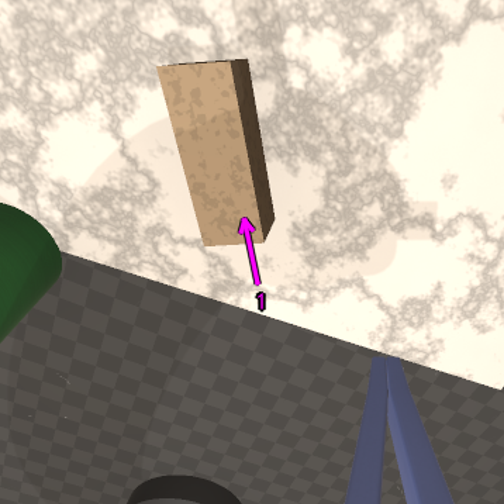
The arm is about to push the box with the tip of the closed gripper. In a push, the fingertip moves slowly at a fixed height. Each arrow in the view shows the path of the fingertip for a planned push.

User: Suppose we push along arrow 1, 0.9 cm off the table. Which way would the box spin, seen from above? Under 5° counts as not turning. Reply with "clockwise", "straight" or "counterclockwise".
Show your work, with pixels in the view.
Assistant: The push goes from (257, 283) to (244, 219).
In the view, it goes mostly up.
The center of mass is at (225, 155). Projected to the push's height, it's at (228, 152).
The push's line passes through the center of mass.
Pushing up, through the center of mass, slides it with almost no turn.
Answer: straight
